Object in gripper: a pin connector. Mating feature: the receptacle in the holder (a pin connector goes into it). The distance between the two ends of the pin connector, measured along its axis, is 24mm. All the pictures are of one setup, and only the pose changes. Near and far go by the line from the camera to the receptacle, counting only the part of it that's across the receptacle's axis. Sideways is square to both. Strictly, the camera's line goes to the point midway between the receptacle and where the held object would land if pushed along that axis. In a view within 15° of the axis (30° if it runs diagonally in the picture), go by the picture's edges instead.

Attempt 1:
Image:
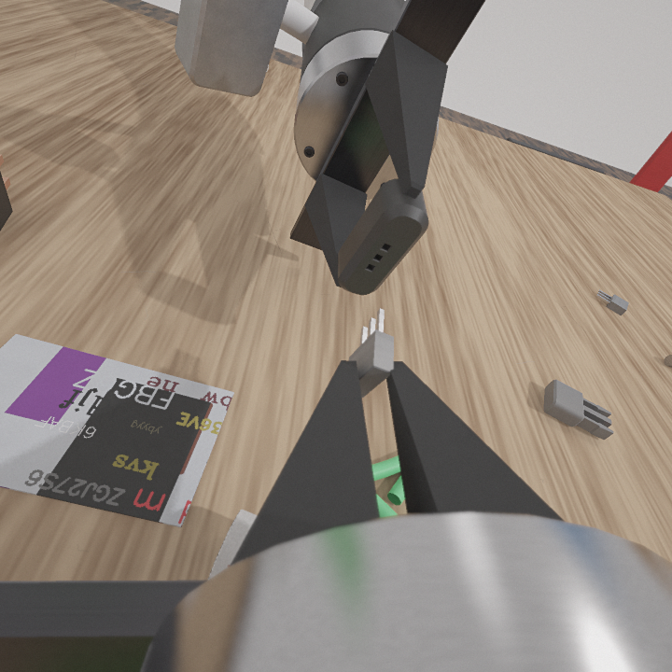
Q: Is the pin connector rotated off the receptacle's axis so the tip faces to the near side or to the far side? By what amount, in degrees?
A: 3 degrees to the far side
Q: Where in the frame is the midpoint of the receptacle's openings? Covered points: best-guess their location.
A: [378, 258]
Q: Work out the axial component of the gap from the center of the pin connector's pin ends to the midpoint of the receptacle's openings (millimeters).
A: 23

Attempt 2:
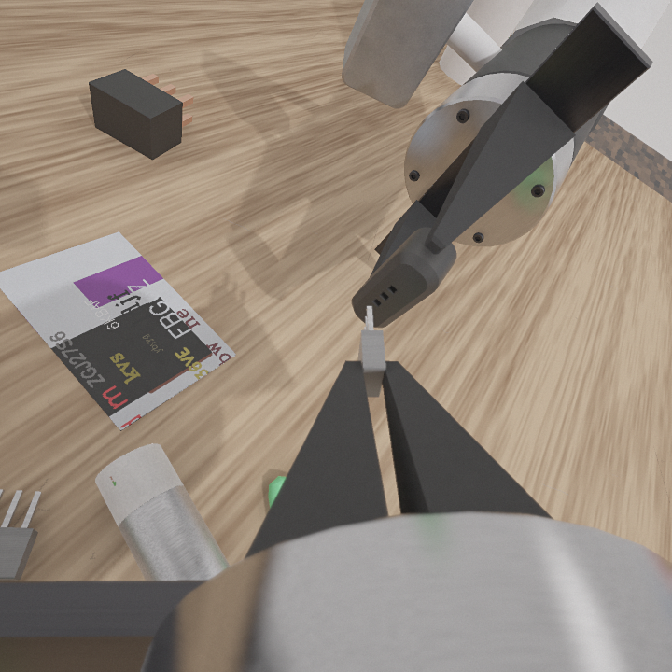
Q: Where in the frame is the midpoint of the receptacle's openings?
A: [384, 296]
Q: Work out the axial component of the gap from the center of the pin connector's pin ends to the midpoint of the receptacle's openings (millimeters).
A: 11

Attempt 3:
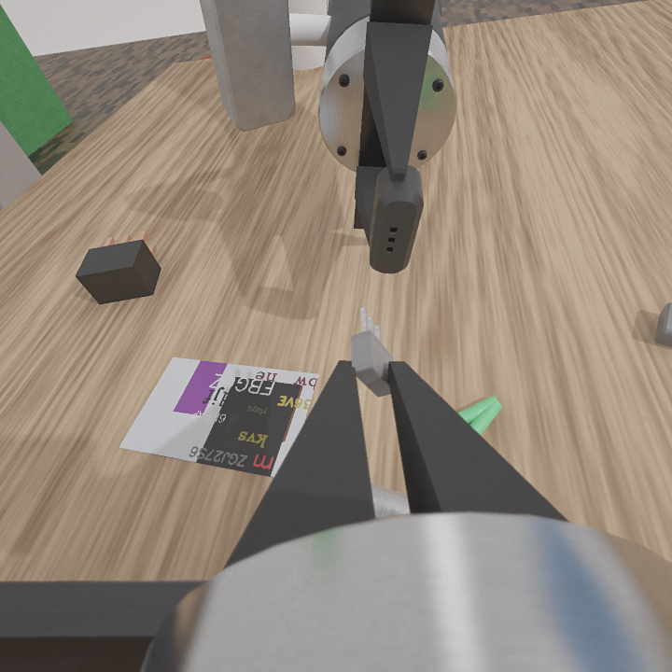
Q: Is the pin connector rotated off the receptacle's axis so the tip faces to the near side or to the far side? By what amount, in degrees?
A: 5 degrees to the far side
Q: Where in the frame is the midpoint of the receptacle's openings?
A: [391, 240]
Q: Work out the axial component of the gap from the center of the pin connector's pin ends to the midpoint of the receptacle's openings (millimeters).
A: 39

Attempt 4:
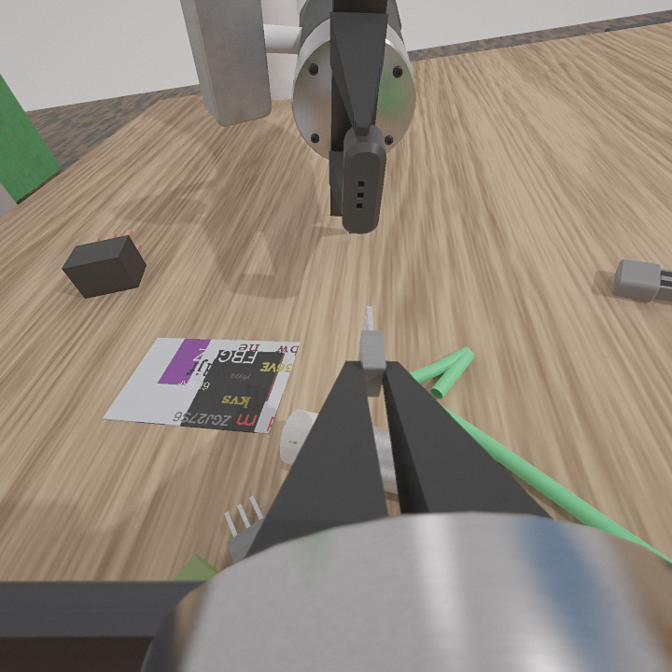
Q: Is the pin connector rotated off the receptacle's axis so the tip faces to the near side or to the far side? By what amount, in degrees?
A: 0 degrees
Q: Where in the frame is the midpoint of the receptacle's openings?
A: [360, 195]
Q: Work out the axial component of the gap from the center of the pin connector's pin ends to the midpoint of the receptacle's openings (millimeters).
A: 64

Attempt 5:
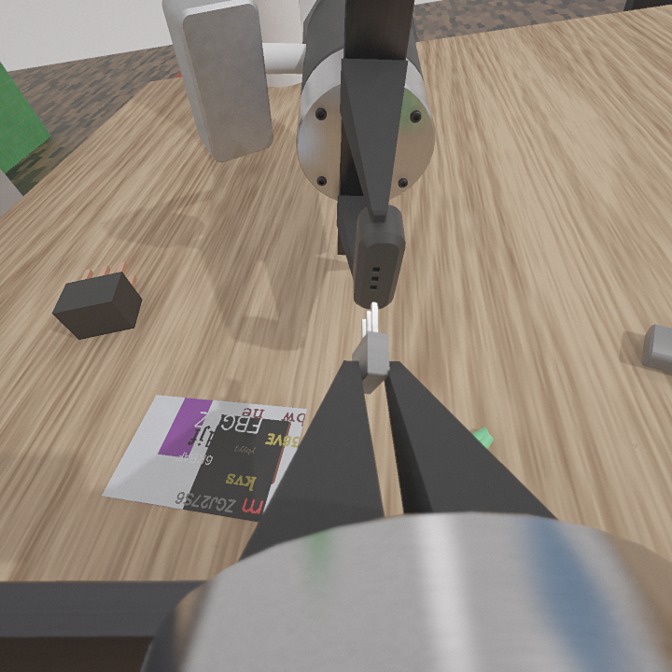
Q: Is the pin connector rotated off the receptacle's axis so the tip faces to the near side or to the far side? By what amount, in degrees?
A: 5 degrees to the near side
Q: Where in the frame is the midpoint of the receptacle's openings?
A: [374, 279]
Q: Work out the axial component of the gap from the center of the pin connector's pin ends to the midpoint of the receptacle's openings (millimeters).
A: 25

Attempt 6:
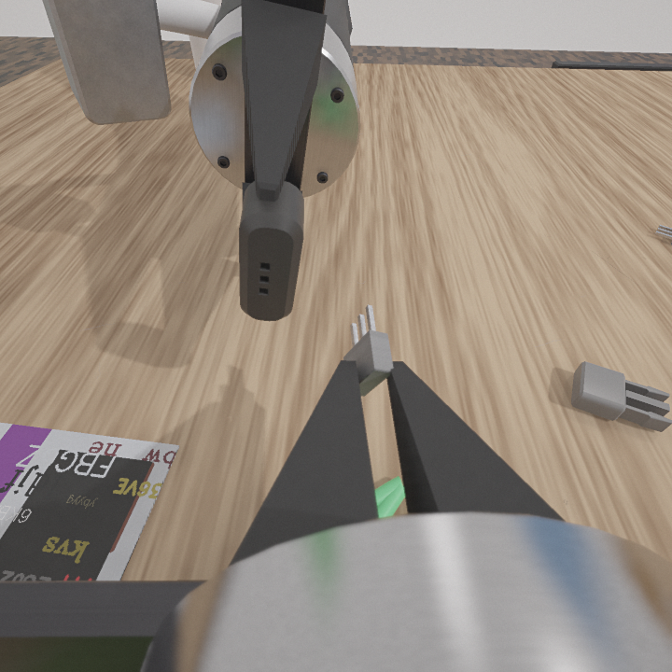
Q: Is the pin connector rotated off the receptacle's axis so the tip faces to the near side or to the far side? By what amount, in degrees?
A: 2 degrees to the near side
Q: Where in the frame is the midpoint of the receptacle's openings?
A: [264, 279]
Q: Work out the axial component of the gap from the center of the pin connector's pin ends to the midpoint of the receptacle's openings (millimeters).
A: 1

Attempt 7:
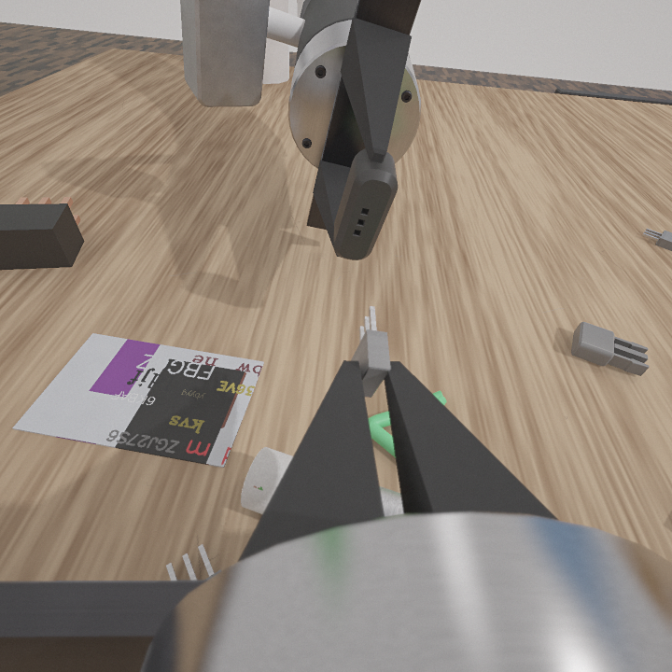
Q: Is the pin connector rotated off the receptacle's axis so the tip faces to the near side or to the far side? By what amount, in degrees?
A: 0 degrees
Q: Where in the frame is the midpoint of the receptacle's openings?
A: [361, 222]
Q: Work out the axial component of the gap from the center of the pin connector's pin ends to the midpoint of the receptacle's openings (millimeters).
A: 46

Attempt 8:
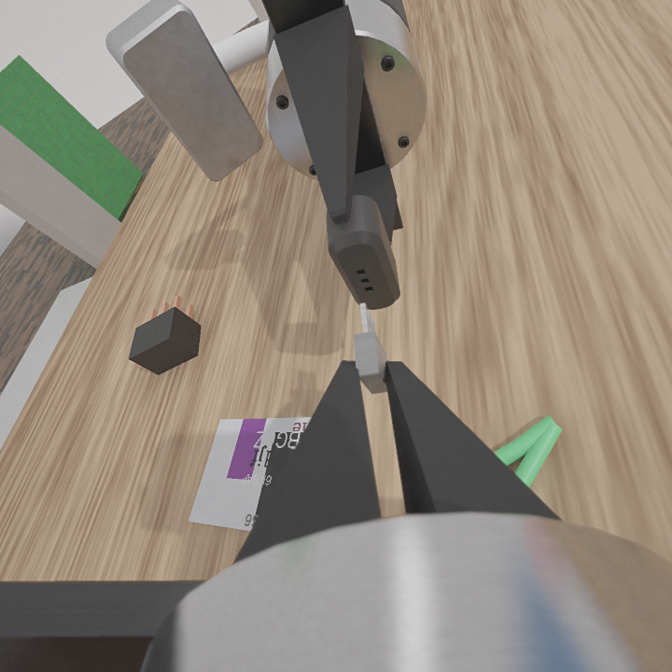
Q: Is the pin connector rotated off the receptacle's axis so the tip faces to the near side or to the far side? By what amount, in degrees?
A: 0 degrees
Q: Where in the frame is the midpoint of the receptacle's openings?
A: [364, 281]
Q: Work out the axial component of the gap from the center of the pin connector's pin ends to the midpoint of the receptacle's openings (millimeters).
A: 12
